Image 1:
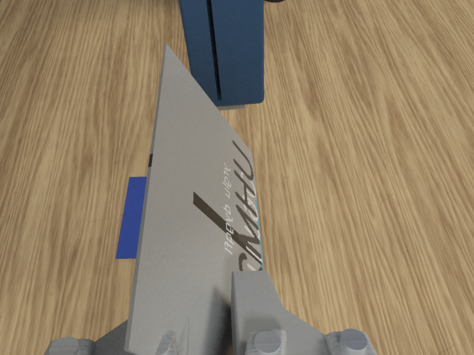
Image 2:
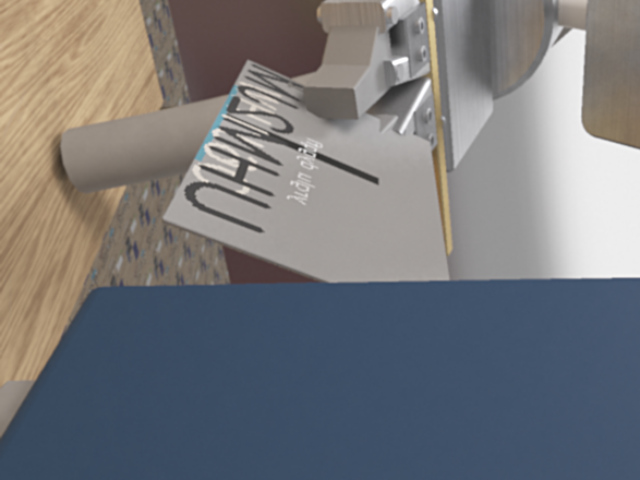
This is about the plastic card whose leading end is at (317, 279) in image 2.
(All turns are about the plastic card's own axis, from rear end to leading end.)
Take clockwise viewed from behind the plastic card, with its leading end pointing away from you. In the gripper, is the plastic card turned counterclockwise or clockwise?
counterclockwise
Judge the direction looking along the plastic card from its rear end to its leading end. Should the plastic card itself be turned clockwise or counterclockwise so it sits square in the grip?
clockwise
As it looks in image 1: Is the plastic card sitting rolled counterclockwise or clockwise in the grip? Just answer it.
counterclockwise
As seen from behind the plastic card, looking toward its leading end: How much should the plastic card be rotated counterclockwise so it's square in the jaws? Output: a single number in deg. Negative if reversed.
-32
